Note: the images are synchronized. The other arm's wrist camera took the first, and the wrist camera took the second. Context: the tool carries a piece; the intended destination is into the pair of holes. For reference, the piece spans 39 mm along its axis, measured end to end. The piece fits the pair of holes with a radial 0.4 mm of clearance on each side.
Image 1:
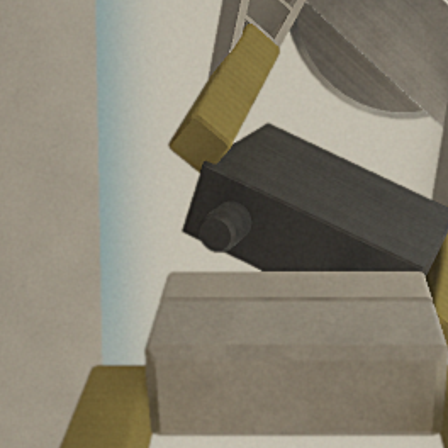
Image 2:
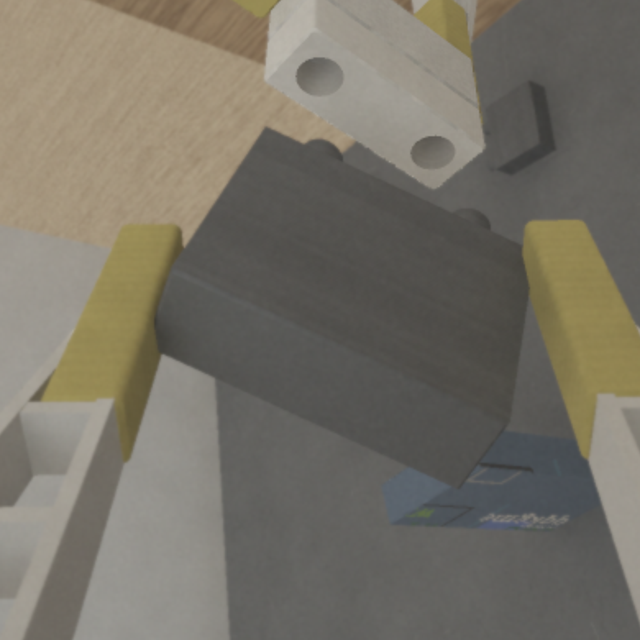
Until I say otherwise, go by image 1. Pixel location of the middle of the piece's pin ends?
(281, 267)
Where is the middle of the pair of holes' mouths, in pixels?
(295, 311)
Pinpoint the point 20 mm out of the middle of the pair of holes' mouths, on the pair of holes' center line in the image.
(295, 259)
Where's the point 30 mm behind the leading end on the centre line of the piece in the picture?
(336, 210)
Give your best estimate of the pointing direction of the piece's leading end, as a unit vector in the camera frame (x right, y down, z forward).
[-0.31, 0.44, -0.84]
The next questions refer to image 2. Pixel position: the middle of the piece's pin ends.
(396, 190)
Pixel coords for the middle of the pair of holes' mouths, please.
(378, 116)
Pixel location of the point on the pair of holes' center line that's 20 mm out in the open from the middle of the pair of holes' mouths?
(382, 211)
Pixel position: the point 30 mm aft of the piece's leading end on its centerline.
(342, 330)
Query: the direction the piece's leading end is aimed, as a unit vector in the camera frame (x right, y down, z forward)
[0.24, -0.56, 0.79]
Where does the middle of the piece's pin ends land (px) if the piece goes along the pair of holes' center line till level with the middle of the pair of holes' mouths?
(392, 120)
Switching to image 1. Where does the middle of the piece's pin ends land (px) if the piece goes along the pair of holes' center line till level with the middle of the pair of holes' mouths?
(280, 307)
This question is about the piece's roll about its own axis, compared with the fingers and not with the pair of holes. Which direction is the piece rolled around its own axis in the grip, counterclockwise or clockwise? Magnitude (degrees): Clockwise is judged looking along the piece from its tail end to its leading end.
Clockwise, 21°
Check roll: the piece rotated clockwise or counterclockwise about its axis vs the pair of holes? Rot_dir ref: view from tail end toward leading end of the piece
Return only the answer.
Counterclockwise
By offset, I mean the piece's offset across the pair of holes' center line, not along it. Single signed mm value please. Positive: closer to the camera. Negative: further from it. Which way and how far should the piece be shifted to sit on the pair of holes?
-0.6
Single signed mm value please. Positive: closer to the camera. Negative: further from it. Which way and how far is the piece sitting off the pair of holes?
0.6
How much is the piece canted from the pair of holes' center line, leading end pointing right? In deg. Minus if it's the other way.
-18
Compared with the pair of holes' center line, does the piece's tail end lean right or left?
Right
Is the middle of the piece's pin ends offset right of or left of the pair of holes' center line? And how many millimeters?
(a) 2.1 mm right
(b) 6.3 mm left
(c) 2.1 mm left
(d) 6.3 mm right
c
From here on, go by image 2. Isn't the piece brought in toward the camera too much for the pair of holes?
No
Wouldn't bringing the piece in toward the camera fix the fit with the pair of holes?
Yes
